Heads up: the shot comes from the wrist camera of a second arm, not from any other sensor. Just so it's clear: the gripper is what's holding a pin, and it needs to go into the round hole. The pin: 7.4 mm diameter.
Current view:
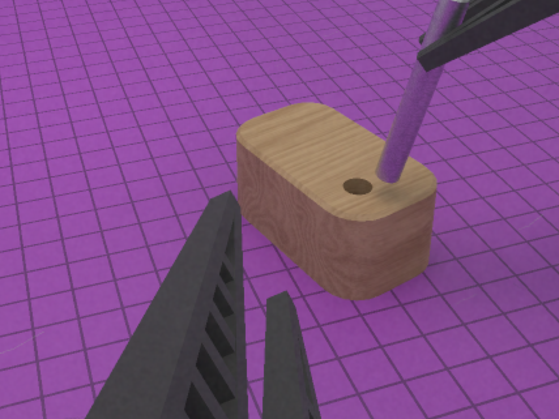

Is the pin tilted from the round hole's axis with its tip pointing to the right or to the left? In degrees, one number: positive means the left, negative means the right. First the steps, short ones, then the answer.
Tip at (386, 175)
50 mm back along its center line: (442, 30)
If it were straight, that would be at (399, 13)
The difference has a component of 43.9 px to the right
At about 4.0 px/mm, that's 43.9 / 4.0 = 11.0 mm
Its top leans asin(11.0 / 50) = 13° that way, so its tip points to the left
Answer: 13
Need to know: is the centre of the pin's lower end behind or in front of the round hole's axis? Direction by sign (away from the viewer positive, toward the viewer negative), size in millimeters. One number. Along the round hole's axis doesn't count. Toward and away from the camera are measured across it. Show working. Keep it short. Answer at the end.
Tip at (386, 175), round hole at (357, 186)
Gap along the axis ≈ 6.7 mm
Pushed straight in, it lands at (385, 194)
Its miss has a component of 5.8 px toward the viewer
Scale that way ≈ 1.93 px/mm
Offset = 5.8 / 1.93 = 3.0 mm
Answer: -3.0
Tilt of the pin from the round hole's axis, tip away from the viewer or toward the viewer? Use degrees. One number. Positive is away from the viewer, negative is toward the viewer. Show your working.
If it were straight, the pin would be seen about 57° from end-on
It's seen about 51° from end-on
Its top leans 57 - 51 = 6° toward the viewer, so its tip points away from the viewer
Answer: 6
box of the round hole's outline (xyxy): [342, 178, 372, 195]
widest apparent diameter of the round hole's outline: 30 px
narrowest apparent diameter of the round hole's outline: 17 px
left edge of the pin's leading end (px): (376, 172)
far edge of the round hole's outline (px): (358, 178)
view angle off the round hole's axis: 56°
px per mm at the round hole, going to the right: 3.4
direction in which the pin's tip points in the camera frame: [-0.18, 0.78, 0.60]
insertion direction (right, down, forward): [0.02, 0.88, 0.48]
